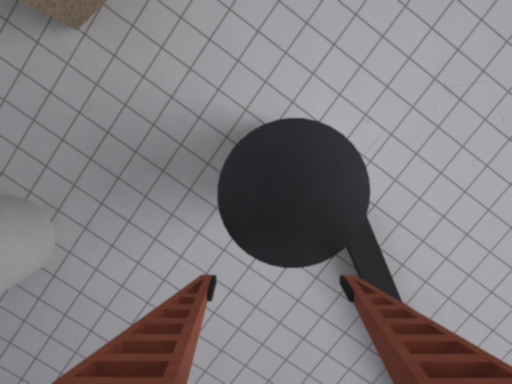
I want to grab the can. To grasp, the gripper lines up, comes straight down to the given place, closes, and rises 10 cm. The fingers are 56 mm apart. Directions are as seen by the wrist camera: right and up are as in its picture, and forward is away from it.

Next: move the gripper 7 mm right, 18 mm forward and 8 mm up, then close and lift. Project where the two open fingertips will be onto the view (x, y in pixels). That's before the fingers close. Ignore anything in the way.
(235, 253) and (345, 253)

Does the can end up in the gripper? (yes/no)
no

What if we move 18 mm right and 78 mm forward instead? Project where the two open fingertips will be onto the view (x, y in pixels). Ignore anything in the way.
(255, 250) and (337, 250)

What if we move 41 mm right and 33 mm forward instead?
(298, 263) and (399, 263)
